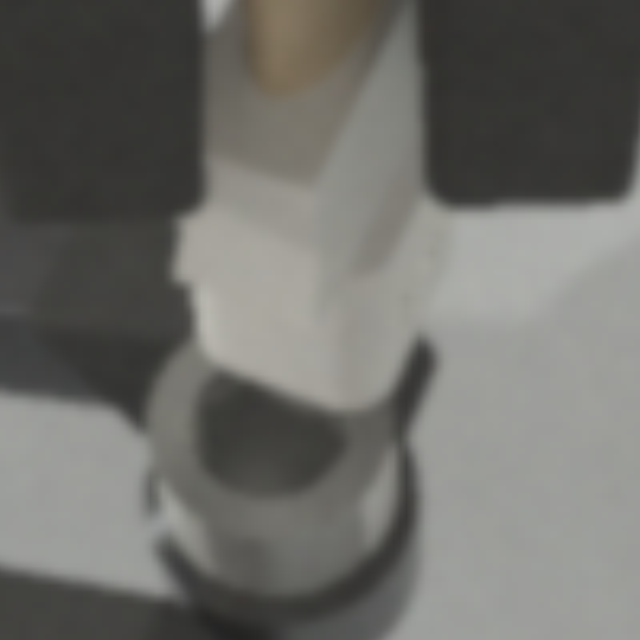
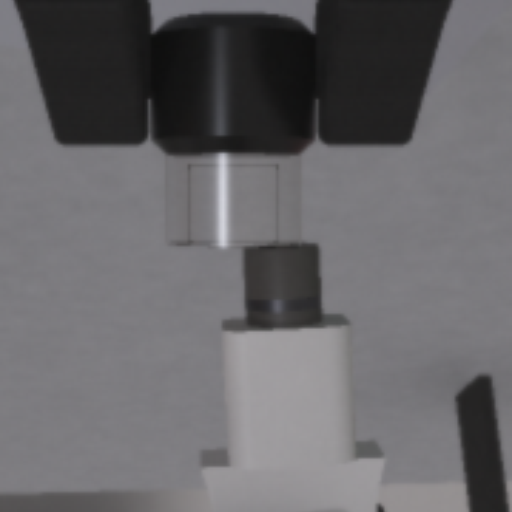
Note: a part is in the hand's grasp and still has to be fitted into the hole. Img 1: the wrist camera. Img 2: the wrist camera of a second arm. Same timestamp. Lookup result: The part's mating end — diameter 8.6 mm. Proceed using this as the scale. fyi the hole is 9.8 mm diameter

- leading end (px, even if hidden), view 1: (329, 356)
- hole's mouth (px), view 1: (270, 423)
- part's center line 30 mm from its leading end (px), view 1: (322, 79)
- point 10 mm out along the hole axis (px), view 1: (258, 353)
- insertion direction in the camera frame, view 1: [0.06, 0.39, 0.92]
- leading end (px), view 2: (280, 245)
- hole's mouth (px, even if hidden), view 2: (233, 243)
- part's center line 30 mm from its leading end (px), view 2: (293, 507)
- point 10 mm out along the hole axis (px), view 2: (233, 333)
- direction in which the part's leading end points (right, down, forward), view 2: [-0.05, -0.99, -0.09]
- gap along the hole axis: 0.3 mm
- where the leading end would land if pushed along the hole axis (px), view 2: (280, 242)
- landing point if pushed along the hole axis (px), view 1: (330, 359)
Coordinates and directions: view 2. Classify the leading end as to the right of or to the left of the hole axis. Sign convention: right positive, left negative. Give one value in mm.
5.2
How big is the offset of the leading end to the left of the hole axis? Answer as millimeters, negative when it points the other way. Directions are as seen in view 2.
-5.2
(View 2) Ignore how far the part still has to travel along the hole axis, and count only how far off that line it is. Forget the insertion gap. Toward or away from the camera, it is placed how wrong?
Too far away from the camera
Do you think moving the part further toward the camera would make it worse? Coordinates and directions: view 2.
No
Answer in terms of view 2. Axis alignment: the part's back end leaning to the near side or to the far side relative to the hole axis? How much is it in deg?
far side, 1°
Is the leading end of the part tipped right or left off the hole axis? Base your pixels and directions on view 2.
left
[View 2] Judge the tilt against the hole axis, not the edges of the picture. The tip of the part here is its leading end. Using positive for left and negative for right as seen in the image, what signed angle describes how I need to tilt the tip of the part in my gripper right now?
-3°
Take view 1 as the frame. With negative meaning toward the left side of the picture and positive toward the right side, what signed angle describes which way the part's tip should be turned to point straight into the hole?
+2°
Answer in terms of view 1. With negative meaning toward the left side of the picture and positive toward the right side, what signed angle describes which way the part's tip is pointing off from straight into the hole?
-2°
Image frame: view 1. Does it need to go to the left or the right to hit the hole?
left
